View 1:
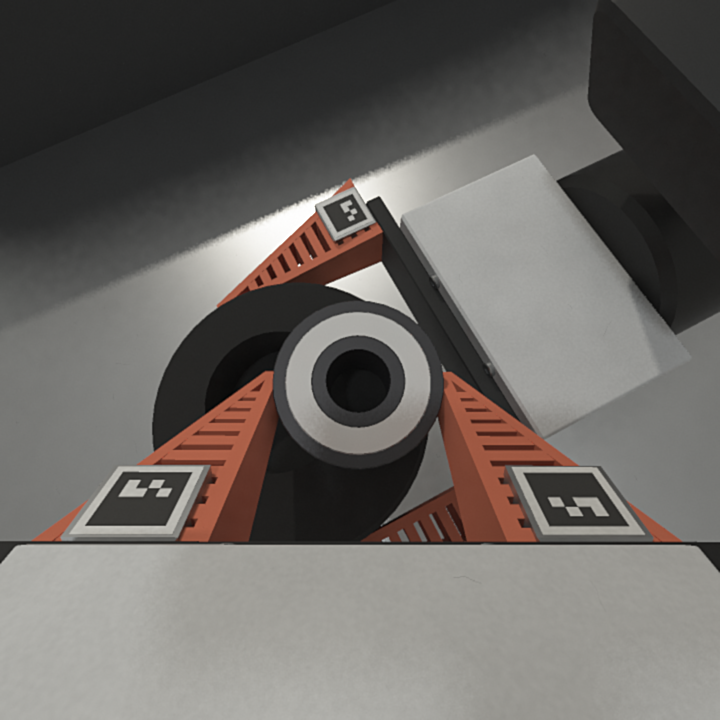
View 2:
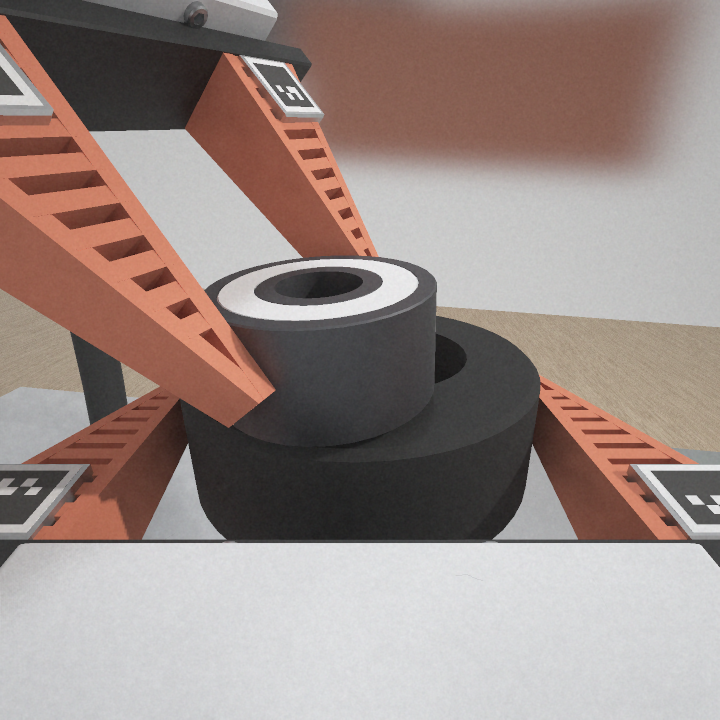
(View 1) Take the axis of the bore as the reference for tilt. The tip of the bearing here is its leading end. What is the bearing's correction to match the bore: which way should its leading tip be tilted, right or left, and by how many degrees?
Right, 5 degrees

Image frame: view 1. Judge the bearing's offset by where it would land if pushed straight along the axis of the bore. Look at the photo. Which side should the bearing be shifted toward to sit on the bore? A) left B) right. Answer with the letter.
A
